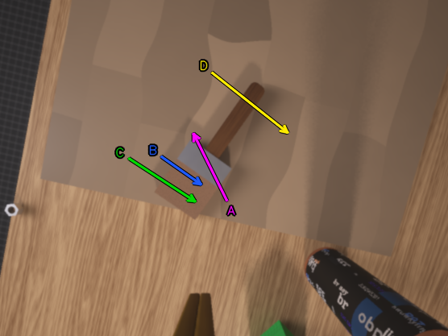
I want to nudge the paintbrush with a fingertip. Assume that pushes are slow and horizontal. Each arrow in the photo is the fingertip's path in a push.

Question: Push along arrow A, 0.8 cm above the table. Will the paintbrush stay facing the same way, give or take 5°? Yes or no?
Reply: No
